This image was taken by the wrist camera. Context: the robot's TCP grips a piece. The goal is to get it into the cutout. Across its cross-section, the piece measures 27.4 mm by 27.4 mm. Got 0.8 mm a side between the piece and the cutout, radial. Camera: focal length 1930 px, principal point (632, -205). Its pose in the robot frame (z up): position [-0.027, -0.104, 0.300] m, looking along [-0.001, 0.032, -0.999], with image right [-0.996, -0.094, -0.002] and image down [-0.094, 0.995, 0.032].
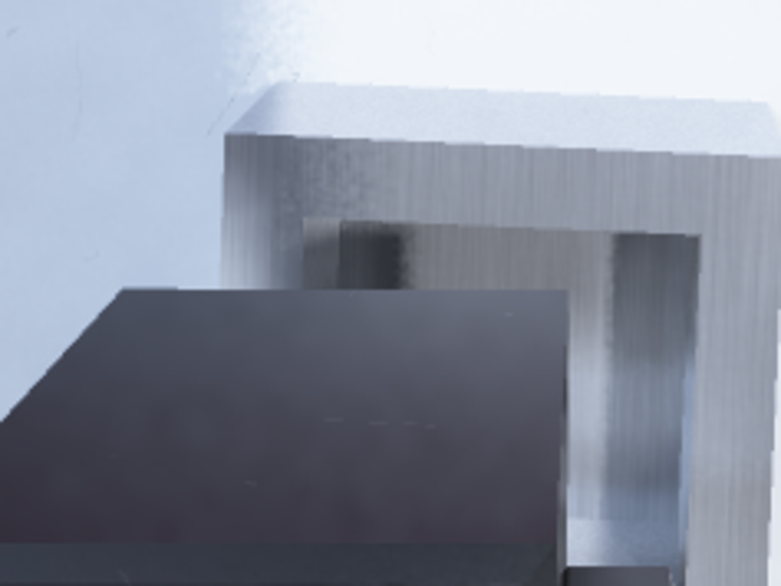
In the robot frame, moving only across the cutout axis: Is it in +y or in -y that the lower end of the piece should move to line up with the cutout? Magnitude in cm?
0.17 cm +y
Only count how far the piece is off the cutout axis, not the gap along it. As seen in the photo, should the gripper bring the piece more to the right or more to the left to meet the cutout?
It should bring it more to the right.
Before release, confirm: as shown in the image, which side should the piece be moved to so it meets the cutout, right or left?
Right
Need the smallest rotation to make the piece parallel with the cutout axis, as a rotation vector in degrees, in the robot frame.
[-1, 1, 0]
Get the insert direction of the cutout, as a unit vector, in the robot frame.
[0.00, 0.00, -1.00]
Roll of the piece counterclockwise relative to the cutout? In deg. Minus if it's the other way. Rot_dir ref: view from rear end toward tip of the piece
2
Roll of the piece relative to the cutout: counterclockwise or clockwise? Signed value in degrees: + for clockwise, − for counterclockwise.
-2
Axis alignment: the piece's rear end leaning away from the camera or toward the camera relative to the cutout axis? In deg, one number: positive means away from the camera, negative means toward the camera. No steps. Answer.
-1
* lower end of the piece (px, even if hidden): (347, 503)
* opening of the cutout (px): (494, 422)
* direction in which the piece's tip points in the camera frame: [-0.02, -0.01, 1.00]
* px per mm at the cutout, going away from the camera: 13.5
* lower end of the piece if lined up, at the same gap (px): (469, 541)
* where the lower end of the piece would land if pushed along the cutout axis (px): (390, 389)
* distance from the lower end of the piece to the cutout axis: 0.80 cm
